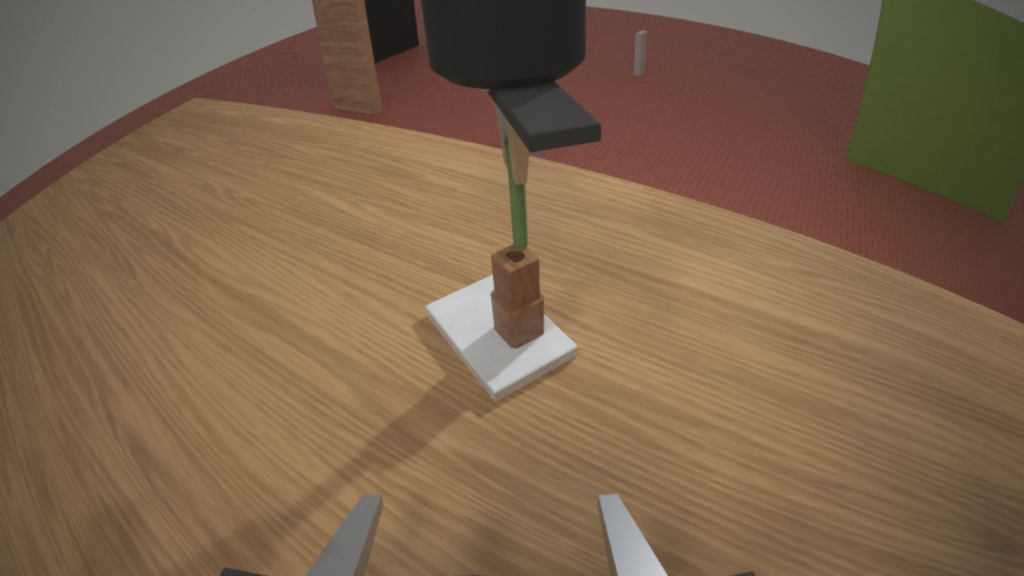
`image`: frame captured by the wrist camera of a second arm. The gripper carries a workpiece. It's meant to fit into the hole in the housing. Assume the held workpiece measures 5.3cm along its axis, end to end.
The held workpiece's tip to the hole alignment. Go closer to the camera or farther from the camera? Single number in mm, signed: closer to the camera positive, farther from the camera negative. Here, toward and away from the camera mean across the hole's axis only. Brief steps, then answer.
Leading end at (519, 245), hole at (514, 256)
Gap along the axis ≈ 0.2 mm
Pushed straight in, it lands at (519, 245)
Its miss has a component of 10.3 px farther from the camera
Scale that way ≈ 1.29 px/mm
Offset = 10.3 / 1.29 = 8.0 mm
Answer: 8.0
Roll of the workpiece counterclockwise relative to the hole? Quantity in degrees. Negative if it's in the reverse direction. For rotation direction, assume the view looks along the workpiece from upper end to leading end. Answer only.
-18
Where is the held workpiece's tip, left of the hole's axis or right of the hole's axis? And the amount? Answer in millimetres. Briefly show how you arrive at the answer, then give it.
Leading end at (519, 245), hole at (514, 256)
Gap along the axis ≈ 0.2 mm
Pushed straight in, it lands at (519, 245)
Its miss has a component of 5.5 px right
Scale that way ≈ 2.13 px/mm
Offset = 5.5 / 2.13 = 2.6 mm
Answer: right, 2.6 mm
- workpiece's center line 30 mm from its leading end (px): (516, 191)
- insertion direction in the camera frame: [0.05, 0.74, 0.67]
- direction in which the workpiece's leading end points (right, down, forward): [0.06, 0.73, 0.68]
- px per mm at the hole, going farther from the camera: 1.3
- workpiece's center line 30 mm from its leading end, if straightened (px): (516, 190)
